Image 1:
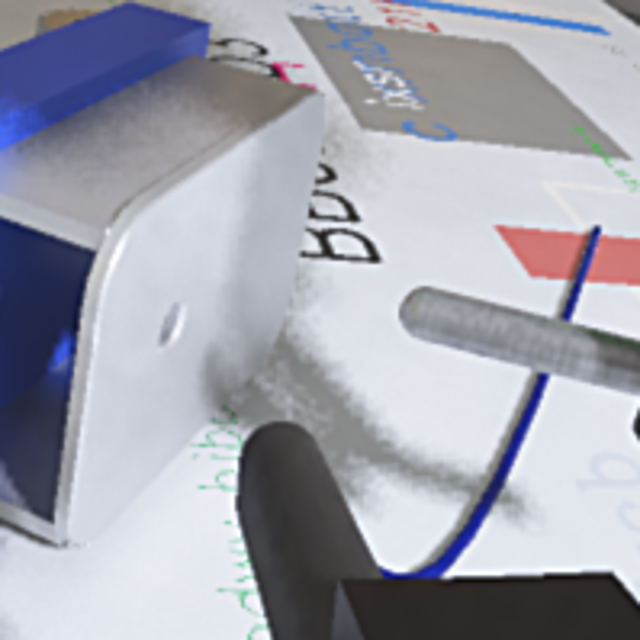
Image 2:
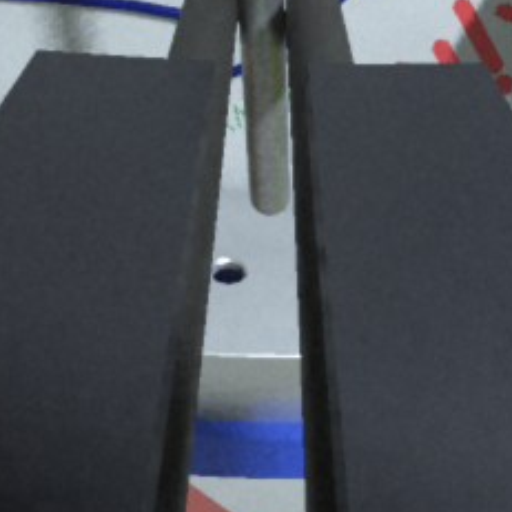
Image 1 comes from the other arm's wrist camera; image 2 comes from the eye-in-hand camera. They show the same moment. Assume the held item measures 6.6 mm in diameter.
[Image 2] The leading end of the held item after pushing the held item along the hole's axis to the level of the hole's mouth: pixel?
(264, 336)
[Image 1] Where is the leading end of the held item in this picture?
(400, 307)
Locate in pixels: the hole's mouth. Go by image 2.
(228, 270)
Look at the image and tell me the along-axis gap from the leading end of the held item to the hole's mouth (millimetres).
31.8 mm
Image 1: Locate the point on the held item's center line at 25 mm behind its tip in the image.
(600, 358)
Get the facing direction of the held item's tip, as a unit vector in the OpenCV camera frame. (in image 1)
[-0.89, -0.23, 0.40]
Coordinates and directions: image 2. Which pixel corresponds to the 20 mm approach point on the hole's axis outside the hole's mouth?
(229, 197)
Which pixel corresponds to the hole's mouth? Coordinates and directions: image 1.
(172, 326)
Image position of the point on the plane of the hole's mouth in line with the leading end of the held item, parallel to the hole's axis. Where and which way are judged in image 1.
(167, 226)
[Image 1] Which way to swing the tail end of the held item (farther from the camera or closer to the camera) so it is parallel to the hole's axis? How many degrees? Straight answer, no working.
Closer, 2°
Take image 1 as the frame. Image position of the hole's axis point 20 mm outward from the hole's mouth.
(303, 375)
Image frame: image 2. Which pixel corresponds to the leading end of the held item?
(270, 210)
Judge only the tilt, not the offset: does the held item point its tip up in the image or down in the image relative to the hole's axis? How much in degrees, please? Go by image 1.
Down, 5°
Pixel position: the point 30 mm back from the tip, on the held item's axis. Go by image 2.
(263, 57)
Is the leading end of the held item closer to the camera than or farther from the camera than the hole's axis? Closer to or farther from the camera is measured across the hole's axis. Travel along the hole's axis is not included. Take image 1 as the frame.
Closer
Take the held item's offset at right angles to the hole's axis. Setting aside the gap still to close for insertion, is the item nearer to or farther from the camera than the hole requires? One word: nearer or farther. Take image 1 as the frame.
nearer
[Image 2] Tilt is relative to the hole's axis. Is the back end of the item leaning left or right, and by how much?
Left, 4°
